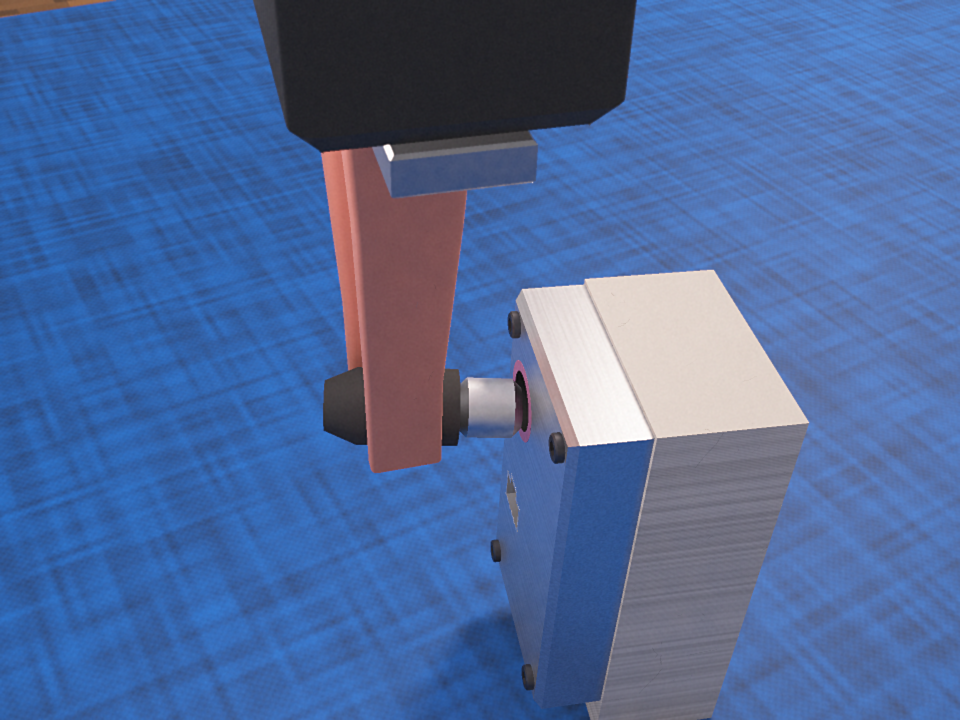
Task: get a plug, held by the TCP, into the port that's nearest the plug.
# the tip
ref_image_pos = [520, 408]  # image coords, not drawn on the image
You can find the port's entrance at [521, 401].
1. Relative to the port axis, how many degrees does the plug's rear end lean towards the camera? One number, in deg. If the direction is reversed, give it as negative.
-3.6

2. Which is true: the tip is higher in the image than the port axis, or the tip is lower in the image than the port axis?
lower

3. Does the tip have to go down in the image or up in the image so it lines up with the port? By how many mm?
up, 1.5 mm
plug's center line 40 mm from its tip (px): [338, 405]
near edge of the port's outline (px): [528, 400]
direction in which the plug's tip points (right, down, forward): [0.99, 0.02, 0.10]

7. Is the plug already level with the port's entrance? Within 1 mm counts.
yes
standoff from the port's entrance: 0.7 mm
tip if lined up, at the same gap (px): [518, 401]
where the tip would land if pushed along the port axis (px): [523, 408]
